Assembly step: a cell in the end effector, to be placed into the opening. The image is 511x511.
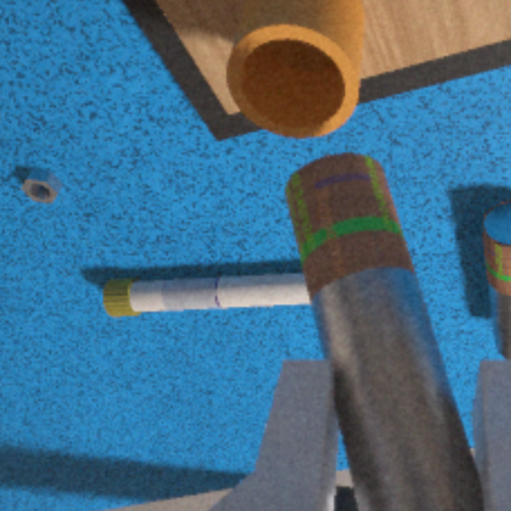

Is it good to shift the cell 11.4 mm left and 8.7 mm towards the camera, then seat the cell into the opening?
Not yet. Swing the cell's rear end 19° left and 11° towards the camera, pivoting on its tip. Then make that move, and slide it straight in.
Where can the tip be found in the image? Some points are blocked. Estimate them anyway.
[334, 183]
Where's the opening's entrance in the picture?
[293, 86]
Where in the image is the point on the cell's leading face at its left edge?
[284, 188]
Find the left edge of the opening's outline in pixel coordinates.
[240, 75]
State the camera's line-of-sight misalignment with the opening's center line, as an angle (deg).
35°
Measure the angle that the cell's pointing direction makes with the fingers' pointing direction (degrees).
22°
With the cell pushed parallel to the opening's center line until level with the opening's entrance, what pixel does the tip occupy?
[340, 128]
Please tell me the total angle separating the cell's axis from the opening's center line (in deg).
21°
